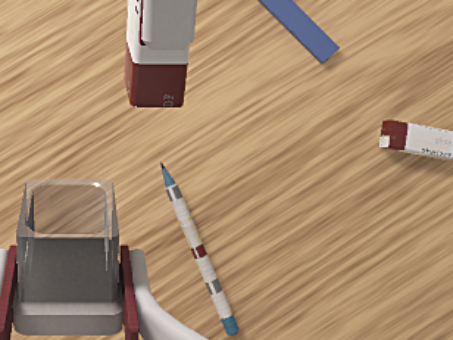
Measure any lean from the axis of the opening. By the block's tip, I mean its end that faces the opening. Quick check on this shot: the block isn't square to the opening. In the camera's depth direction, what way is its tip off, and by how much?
Away from the camera, 7°
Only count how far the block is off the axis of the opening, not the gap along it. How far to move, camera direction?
1.7 mm toward the camera.
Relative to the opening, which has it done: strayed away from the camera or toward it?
away
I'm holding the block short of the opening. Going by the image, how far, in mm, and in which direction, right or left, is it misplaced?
19.6 mm, right
